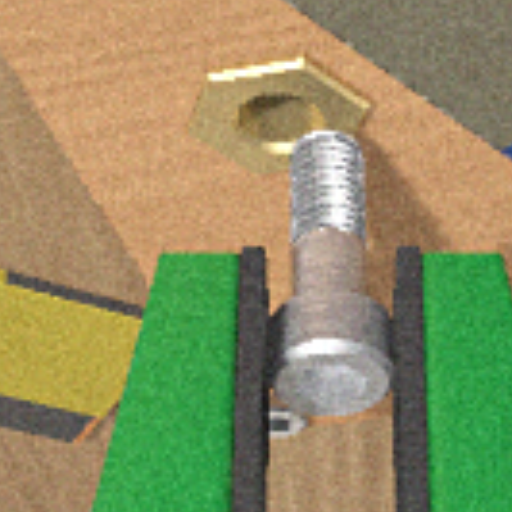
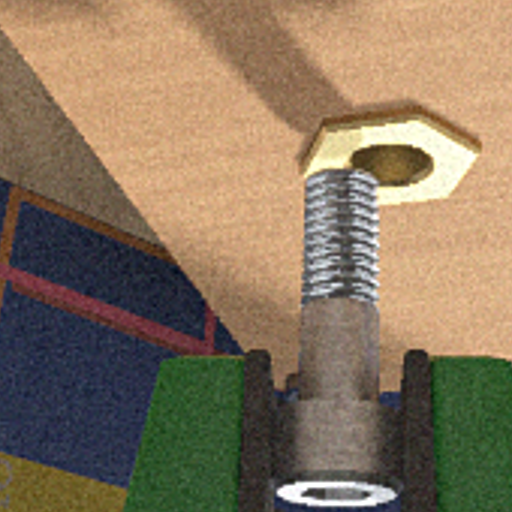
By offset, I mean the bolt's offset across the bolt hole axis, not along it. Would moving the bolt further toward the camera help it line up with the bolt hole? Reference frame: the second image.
No
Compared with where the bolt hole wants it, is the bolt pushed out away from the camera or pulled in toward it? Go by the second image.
Pulled in
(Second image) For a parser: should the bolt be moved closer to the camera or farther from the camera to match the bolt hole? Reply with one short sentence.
It should be moved farther from the camera.
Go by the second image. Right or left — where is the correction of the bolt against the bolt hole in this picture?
Right
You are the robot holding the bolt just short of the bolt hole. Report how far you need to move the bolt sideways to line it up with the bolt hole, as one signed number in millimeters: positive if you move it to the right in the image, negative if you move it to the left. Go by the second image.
+4 mm
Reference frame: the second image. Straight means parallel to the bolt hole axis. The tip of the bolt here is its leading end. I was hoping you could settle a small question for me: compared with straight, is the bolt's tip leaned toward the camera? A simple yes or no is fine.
Yes
